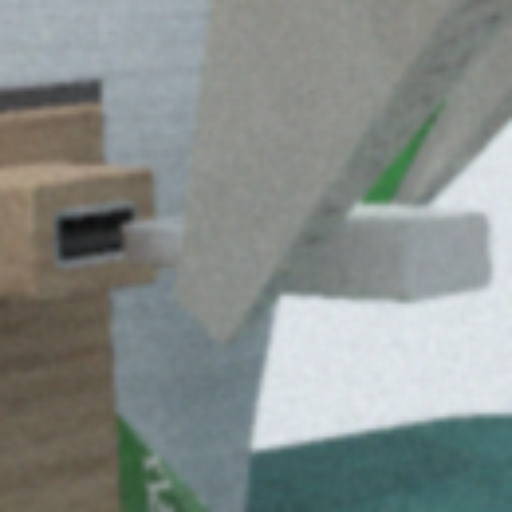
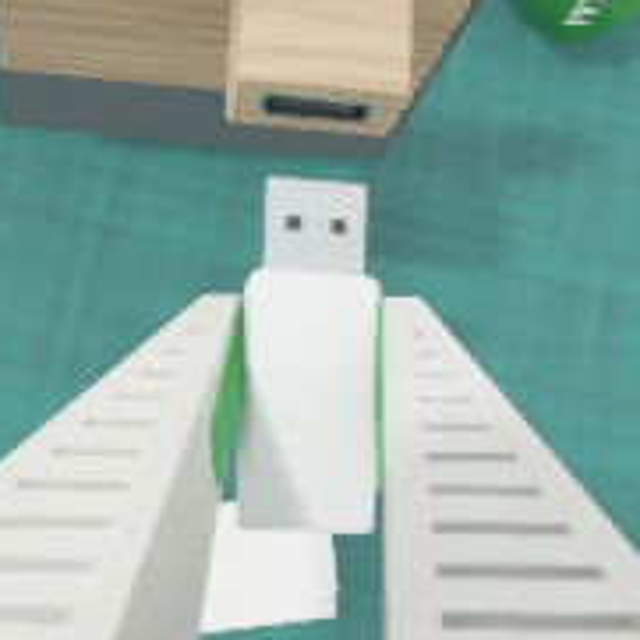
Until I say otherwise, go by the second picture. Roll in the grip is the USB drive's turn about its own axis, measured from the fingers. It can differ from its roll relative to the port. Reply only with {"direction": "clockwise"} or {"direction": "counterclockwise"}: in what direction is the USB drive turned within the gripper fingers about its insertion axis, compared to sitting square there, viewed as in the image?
{"direction": "clockwise"}
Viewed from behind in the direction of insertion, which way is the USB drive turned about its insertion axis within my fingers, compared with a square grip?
Clockwise
